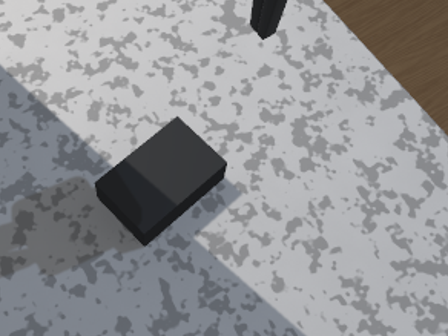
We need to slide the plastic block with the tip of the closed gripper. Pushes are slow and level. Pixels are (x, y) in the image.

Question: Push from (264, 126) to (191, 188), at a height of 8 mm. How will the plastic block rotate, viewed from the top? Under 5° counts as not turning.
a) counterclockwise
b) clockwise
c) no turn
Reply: b
